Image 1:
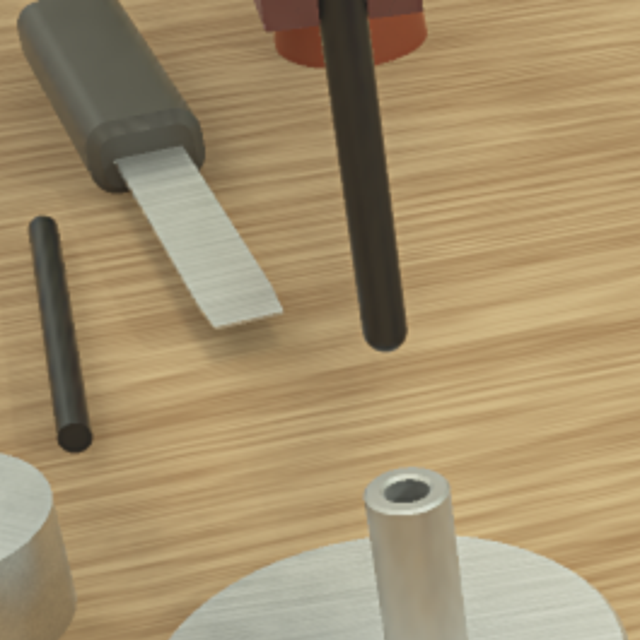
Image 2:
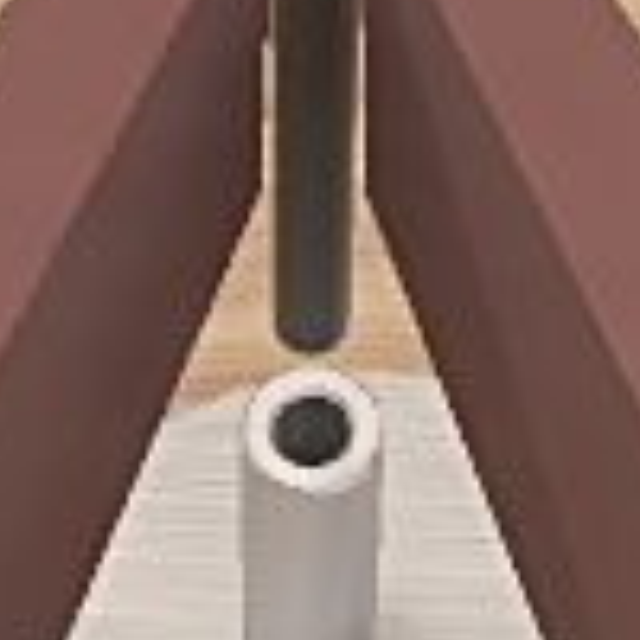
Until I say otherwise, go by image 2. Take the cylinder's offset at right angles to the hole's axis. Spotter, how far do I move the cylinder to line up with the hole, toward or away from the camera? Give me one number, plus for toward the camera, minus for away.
-3.0 mm
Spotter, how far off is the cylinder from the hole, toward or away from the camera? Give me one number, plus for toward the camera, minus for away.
+3.0 mm
